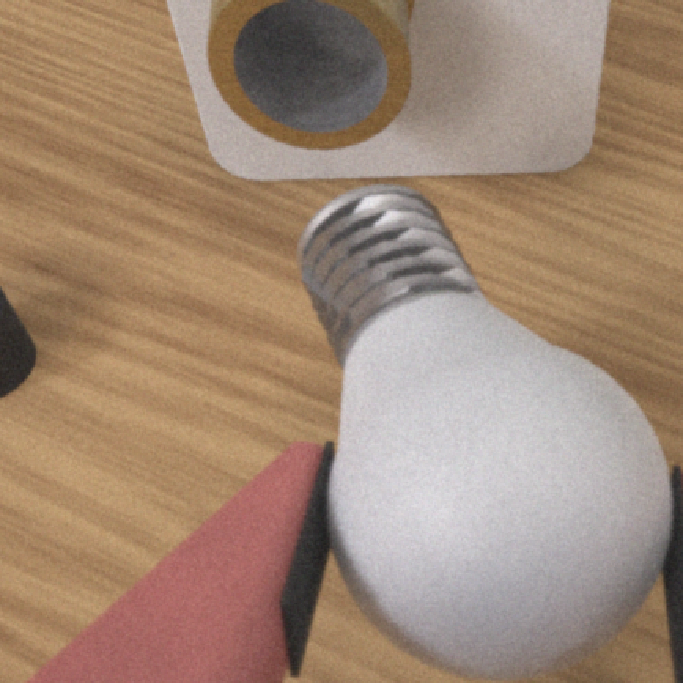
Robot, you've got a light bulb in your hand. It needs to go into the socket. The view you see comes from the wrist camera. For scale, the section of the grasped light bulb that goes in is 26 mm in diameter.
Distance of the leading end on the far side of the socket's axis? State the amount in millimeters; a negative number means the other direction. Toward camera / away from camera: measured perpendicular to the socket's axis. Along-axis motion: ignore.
3
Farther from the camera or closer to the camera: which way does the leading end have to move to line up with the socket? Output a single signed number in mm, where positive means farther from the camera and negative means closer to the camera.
-3
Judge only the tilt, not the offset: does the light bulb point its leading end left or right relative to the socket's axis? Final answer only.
left
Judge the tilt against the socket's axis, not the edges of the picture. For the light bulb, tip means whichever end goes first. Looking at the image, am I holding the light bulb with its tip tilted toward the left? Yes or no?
Yes
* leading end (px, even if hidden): (368, 242)
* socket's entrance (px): (311, 70)
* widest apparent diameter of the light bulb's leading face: 141 px
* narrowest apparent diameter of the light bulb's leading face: 101 px
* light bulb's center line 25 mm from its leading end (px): (423, 350)
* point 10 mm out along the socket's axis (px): (311, 104)
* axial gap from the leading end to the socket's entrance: 41 mm
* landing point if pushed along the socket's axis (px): (363, 89)
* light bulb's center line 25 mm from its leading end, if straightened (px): (373, 358)
